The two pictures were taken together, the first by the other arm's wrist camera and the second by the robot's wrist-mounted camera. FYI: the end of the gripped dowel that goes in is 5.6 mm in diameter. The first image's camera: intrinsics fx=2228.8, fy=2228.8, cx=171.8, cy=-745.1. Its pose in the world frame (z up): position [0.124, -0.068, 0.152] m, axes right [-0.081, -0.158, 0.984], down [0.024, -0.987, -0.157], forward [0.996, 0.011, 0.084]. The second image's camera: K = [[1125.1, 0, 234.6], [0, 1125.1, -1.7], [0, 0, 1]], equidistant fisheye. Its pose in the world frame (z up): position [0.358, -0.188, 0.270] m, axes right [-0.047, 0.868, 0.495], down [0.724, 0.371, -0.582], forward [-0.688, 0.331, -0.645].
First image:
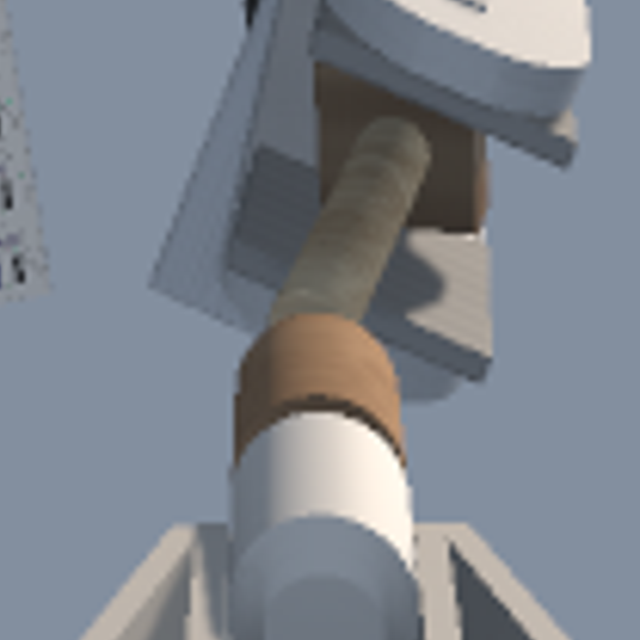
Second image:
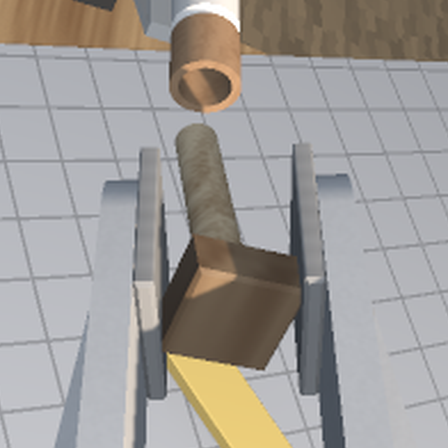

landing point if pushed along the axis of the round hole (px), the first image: (308, 411)
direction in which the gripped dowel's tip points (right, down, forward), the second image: [-0.14, -0.45, 0.88]

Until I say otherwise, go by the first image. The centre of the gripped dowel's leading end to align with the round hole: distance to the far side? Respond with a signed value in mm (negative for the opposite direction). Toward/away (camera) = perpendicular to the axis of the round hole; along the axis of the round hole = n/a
-1.1

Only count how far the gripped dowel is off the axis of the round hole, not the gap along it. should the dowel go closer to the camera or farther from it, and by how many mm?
closer to the camera, 1.1 mm
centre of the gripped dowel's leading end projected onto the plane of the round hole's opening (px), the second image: (196, 87)
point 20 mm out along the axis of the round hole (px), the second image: (205, 199)
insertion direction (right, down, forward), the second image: [-0.02, -0.64, 0.77]

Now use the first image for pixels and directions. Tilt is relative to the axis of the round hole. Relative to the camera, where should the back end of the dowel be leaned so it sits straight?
Away from the camera
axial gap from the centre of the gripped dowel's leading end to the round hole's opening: 9.8 mm
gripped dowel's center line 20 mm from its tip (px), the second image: (215, 236)

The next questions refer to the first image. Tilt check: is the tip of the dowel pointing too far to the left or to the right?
left
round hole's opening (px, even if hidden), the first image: (316, 393)
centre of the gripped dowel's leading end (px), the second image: (196, 140)
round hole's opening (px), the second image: (205, 87)
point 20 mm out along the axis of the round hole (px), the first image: (312, 249)
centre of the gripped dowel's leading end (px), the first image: (306, 334)
